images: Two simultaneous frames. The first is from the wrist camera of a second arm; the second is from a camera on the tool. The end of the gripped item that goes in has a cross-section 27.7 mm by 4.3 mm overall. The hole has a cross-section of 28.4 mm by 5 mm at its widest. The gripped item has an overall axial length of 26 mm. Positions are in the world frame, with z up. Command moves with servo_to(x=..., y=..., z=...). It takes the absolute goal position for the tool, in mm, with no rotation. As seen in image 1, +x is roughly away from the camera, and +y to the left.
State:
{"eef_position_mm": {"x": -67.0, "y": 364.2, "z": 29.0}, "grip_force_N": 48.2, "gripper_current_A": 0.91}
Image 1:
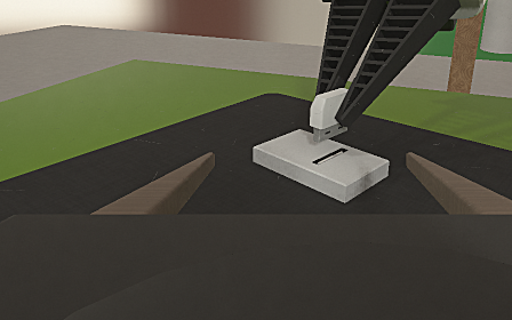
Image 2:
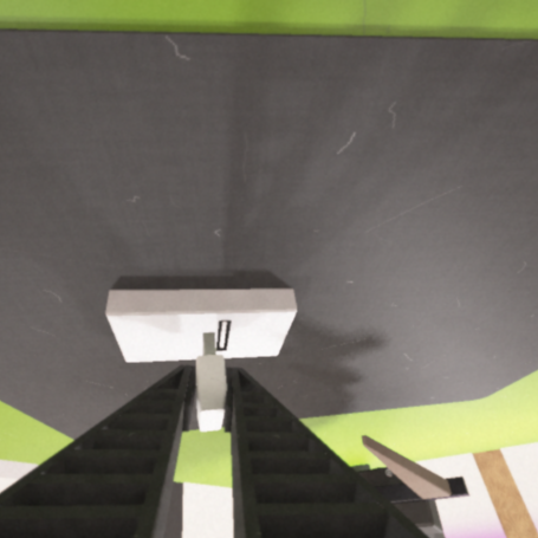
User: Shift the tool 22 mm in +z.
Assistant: servo_to(x=-67.0, y=364.2, z=51.0)
